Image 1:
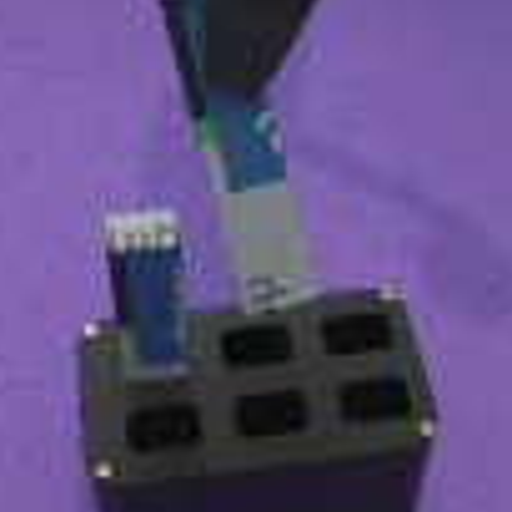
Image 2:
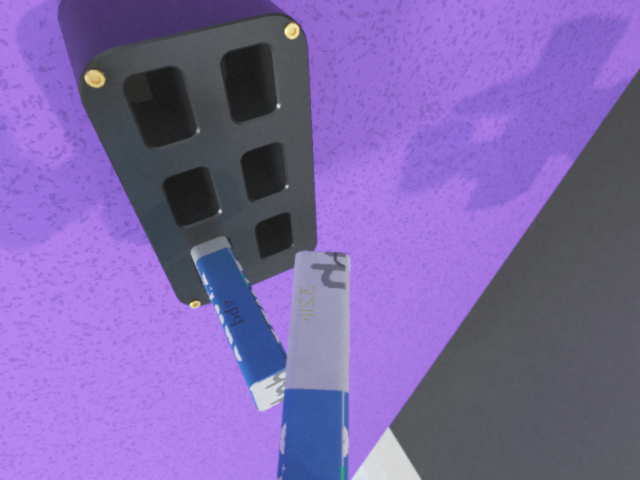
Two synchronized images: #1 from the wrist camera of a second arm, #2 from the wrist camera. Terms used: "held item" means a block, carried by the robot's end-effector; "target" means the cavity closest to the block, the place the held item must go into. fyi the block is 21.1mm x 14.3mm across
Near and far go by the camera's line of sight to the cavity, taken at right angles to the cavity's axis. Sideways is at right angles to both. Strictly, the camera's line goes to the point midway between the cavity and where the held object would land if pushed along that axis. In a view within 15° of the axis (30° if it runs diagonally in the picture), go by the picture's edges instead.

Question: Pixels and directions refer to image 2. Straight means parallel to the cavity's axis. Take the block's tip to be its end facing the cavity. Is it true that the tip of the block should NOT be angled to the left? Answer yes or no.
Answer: no

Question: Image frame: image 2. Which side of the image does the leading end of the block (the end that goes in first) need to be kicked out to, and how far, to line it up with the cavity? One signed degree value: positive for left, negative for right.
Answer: 32°

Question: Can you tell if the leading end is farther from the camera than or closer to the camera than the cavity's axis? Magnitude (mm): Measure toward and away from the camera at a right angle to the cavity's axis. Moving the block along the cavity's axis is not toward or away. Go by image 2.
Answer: closer, 3.3 mm

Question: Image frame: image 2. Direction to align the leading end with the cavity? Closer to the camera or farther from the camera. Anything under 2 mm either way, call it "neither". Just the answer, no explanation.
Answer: farther
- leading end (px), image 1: (278, 300)
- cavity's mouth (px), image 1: (270, 413)
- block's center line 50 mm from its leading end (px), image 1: (234, 126)
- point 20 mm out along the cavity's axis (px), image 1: (271, 374)
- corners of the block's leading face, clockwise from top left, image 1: (239, 301), (312, 281), (319, 299), (244, 319)
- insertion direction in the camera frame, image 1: [-0.03, 0.63, 0.78]
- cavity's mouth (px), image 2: (265, 173)
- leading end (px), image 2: (322, 269)
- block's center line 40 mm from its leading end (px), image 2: (315, 424)
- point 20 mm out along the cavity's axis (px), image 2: (289, 207)
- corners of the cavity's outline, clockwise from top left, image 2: (240, 154), (282, 141), (288, 190), (250, 203)
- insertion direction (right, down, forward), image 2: [-0.47, -0.65, 0.60]
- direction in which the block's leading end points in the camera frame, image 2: [0.04, -0.85, 0.53]
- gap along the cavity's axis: 49.3 mm
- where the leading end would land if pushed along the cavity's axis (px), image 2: (255, 172)
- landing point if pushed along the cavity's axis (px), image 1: (275, 402)
